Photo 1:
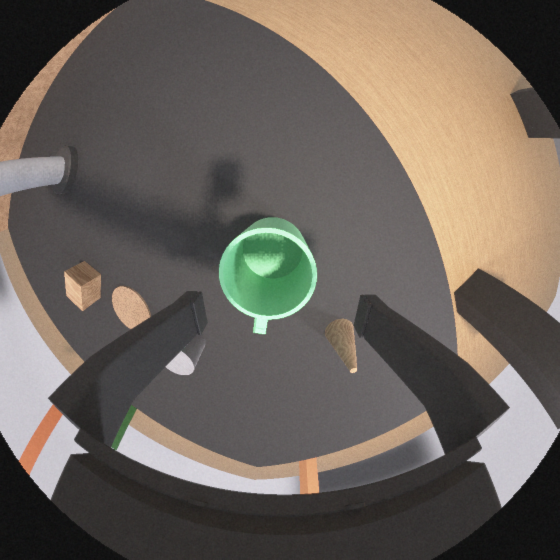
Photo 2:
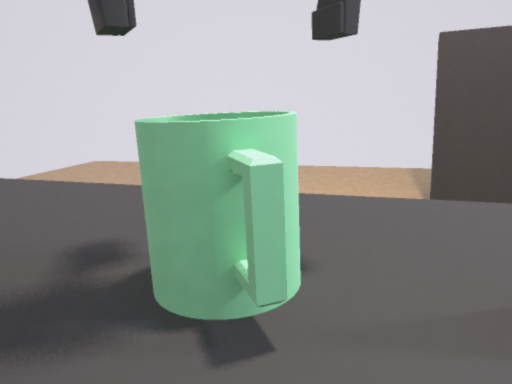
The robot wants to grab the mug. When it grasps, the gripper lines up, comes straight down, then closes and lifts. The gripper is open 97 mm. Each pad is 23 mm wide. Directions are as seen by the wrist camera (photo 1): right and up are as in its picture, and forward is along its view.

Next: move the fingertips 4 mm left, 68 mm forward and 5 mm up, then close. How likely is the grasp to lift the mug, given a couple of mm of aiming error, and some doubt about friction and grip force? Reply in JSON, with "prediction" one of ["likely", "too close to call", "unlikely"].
{"prediction": "too close to call"}

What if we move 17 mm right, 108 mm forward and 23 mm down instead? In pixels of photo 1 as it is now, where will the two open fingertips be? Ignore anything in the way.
(253, 314) and (335, 315)

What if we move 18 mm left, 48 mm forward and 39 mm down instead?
(208, 342) and (315, 346)
